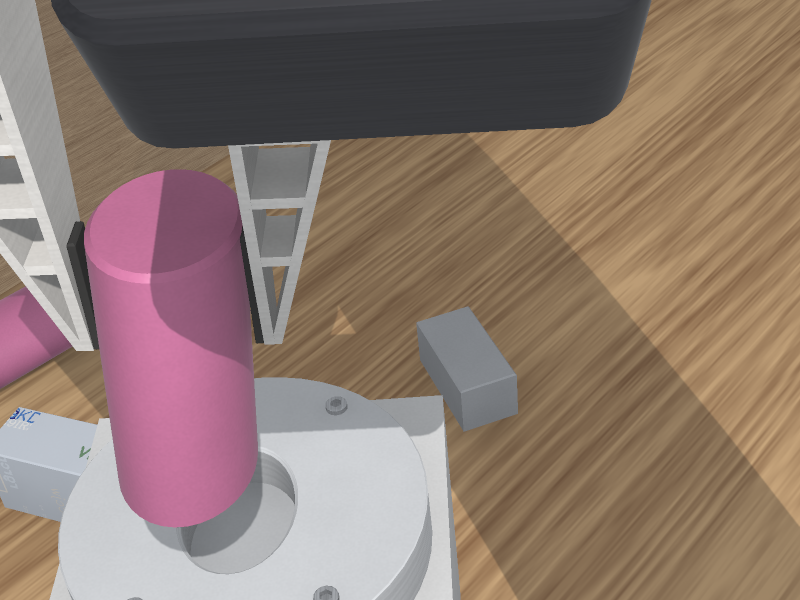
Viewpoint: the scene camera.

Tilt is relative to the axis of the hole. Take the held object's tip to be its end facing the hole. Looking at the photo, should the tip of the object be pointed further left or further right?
It should be pointed further right.
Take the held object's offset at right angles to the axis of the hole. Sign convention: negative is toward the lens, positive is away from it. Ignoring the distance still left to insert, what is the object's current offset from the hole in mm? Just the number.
-29.1
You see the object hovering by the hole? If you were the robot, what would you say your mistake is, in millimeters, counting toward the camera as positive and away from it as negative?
+29.1 mm
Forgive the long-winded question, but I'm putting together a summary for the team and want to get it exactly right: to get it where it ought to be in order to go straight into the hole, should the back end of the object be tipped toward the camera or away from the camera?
Toward
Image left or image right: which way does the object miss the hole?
Image left
